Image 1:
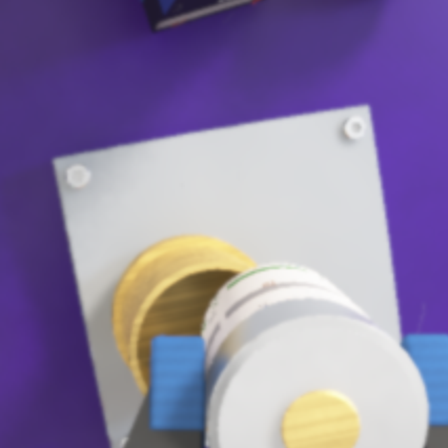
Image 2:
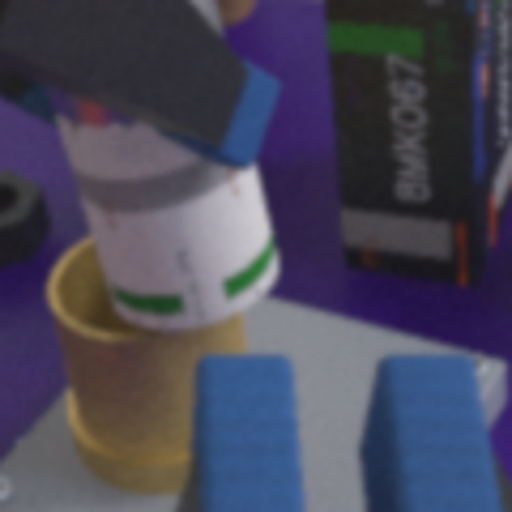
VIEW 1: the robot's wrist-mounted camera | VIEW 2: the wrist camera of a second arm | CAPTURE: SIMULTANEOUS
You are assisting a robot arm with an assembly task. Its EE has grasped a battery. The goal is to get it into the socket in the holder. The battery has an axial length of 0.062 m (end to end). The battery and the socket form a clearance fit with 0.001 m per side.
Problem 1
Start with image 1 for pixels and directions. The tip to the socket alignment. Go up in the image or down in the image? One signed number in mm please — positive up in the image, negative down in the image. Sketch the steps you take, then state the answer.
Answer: Tip at (277, 339), socket at (216, 348)
Gap along the axis ≈ 3.1 mm
Pushed straight in, it lands at (274, 336)
Its miss has a component of 10.2 px up in the image
Scale that way ≈ 4.45 px/mm
Offset = 10.2 / 4.45 = 2.3 mm
=> -2.3
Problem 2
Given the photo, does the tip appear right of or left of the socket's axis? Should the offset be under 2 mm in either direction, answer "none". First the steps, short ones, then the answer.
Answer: Tip at (277, 339), socket at (216, 348)
Gap along the axis ≈ 3.1 mm
Pushed straight in, it lands at (274, 336)
Its miss has a component of 57.4 px right
Scale that way ≈ 4.47 px/mm
Offset = 57.4 / 4.47 = 12.8 mm
=> right
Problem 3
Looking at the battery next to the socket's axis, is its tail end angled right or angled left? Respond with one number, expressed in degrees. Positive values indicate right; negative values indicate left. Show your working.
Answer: Tip at (277, 339)
50 mm back along its center line: (309, 405)
If it were straight, that would be at (352, 406)
The difference has a component of 42.2 px left
At about 5.99 px/mm, that's 42.2 / 5.99 = 7.0 mm
Its tail end leans asin(7.0 / 50) = 8° that way, so its tip points right
=> -8
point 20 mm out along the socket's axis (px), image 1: (234, 371)
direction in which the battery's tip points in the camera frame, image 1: [0.00, -0.14, 0.99]
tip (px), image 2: (195, 280)
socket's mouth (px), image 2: (141, 277)
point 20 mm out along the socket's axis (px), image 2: (126, 197)
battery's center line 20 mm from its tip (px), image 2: (171, 194)
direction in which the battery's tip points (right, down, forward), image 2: [0.25, 0.83, 0.51]
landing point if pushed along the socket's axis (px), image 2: (197, 292)
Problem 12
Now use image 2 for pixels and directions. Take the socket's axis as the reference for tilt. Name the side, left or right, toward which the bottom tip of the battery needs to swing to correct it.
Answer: left
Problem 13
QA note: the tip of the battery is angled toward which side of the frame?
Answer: Right
